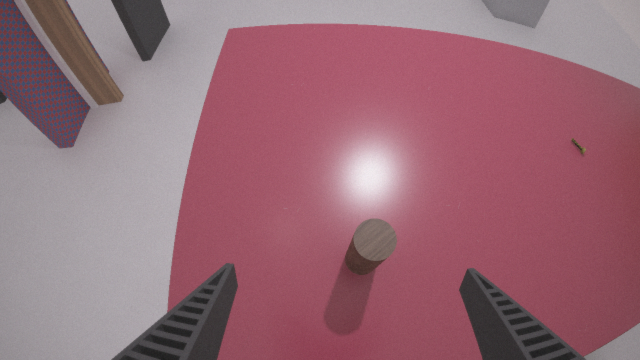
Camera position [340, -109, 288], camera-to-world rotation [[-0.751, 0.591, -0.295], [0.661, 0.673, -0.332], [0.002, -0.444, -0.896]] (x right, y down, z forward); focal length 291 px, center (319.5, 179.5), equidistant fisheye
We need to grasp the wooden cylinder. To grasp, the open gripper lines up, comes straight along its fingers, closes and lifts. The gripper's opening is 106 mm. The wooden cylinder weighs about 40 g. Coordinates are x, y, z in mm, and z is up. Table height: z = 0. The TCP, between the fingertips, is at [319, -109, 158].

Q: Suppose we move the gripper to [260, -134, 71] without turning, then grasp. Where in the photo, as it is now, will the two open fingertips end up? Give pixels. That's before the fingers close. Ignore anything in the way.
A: [306, 218] and [435, 221]

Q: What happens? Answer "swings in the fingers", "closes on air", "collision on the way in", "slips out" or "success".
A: success

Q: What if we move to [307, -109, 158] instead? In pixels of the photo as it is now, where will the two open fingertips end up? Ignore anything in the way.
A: [256, 258] and [476, 261]

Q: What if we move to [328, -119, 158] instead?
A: [210, 269] and [438, 278]
